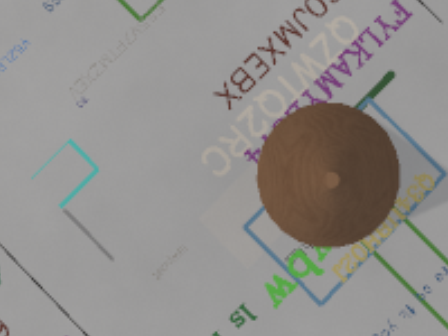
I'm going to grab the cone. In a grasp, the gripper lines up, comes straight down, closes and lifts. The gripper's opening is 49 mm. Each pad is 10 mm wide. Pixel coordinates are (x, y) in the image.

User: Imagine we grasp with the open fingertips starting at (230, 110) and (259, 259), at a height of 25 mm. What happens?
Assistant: The fingers miss it, and close on air.
